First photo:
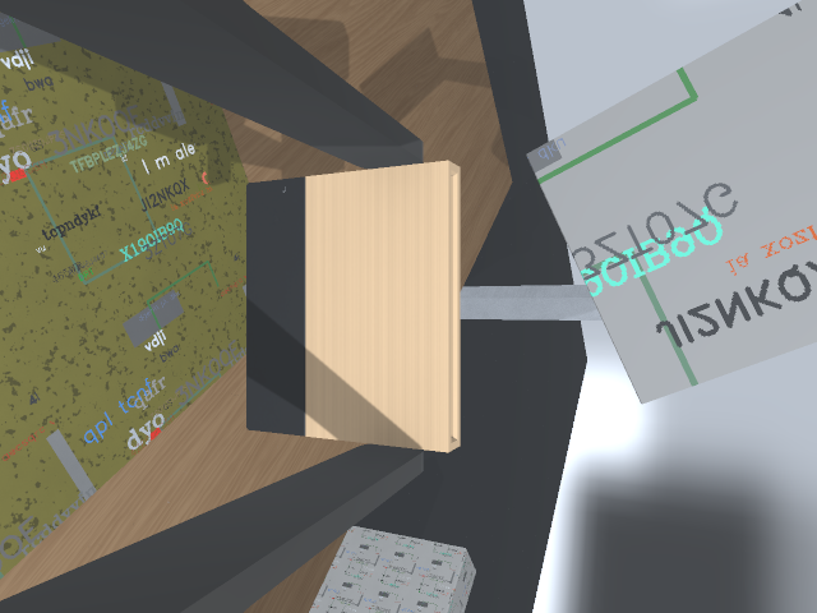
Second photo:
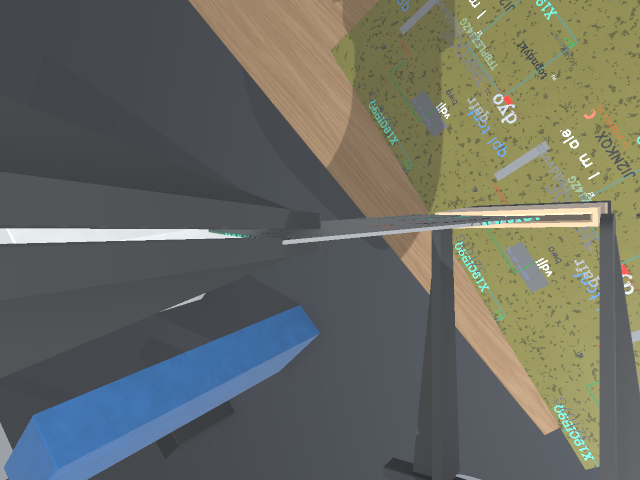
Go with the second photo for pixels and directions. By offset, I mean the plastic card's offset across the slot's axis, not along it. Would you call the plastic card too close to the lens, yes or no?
No
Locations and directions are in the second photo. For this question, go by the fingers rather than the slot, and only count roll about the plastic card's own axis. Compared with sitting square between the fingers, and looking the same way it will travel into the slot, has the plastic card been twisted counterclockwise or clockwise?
clockwise
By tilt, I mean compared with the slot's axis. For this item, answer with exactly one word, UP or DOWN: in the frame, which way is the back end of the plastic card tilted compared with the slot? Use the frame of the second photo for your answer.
UP
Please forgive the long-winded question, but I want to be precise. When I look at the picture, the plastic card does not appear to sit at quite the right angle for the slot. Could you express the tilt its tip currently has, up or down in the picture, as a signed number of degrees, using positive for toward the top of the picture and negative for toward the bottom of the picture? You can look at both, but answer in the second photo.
-7°
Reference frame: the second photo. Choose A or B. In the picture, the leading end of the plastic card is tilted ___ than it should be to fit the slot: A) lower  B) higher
A
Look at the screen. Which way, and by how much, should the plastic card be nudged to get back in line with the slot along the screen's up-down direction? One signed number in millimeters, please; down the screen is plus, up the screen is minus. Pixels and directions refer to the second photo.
+4.4 mm
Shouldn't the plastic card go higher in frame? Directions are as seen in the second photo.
No
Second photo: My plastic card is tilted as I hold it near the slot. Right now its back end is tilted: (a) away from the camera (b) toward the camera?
a
